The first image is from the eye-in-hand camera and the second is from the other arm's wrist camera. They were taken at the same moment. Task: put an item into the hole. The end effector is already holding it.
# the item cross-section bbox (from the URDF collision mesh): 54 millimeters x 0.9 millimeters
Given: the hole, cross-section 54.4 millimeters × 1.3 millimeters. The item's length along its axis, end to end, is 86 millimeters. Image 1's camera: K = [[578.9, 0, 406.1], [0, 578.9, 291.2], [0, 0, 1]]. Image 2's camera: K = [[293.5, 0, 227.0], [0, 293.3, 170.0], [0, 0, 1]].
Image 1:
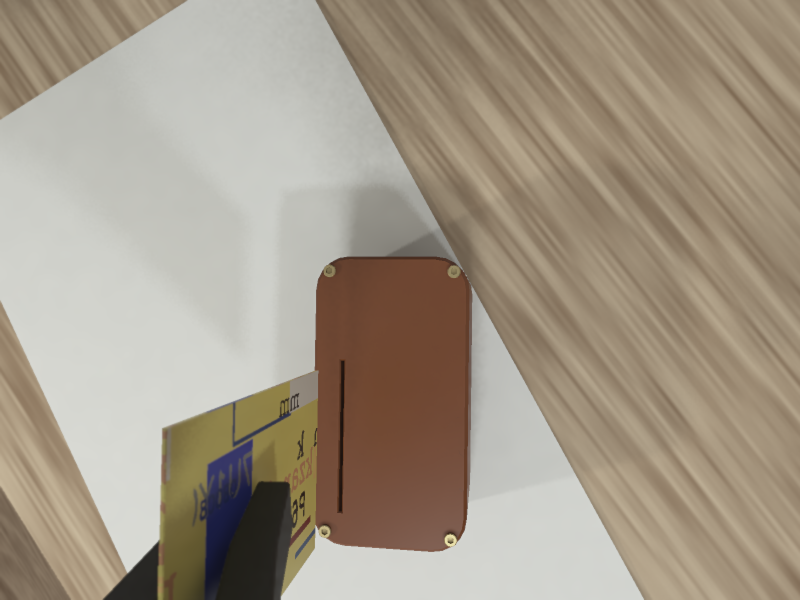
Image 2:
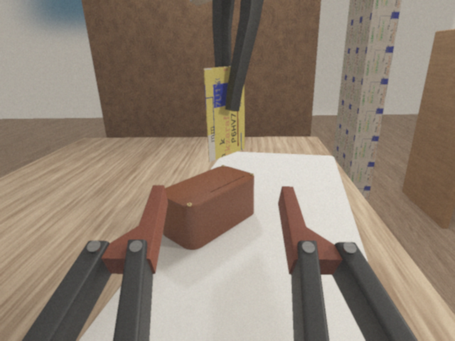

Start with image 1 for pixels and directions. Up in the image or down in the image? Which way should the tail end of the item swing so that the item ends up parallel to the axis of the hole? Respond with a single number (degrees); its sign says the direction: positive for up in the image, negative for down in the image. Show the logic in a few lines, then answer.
Tip at (315, 458)
50 mm back along its center line: (250, 517)
If it were straight, that would be at (249, 517)
The difference has a component of 0.3 px down in the image
At about 4.58 px/mm, that's 0.3 / 4.58 = 0.1 mm
Its tail end leans asin(0.1 / 50) = 0° that way
Final answer: 0
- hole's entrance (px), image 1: (341, 435)
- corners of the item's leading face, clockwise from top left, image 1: (315, 374), (318, 374), (315, 543), (312, 543)
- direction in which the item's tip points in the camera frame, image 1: [0.13, 0.03, 0.99]
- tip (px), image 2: (227, 155)
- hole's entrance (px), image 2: (228, 183)
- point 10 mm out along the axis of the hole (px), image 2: (228, 174)
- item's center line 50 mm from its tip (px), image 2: (226, 106)
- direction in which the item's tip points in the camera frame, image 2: [0.03, 0.93, 0.36]
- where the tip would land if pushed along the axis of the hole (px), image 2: (228, 183)
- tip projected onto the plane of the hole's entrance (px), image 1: (341, 435)
